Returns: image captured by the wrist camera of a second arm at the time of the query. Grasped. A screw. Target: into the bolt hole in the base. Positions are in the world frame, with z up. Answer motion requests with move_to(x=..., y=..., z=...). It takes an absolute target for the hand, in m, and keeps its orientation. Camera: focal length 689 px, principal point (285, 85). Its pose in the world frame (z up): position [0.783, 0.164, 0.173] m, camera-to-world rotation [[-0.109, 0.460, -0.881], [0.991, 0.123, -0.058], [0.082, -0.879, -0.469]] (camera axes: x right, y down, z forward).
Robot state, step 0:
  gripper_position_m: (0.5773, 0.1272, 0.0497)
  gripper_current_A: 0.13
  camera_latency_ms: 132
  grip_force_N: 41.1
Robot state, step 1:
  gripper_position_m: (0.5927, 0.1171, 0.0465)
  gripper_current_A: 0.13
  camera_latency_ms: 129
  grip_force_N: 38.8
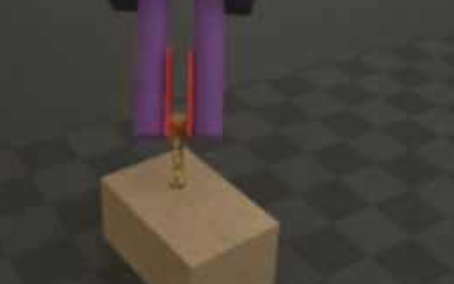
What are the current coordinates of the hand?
(0.5927, 0.1171, 0.0465)

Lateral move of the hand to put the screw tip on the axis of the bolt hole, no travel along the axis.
move_to(x=0.5924, y=0.1170, z=0.0465)

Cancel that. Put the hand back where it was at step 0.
move_to(x=0.5773, y=0.1272, z=0.0497)
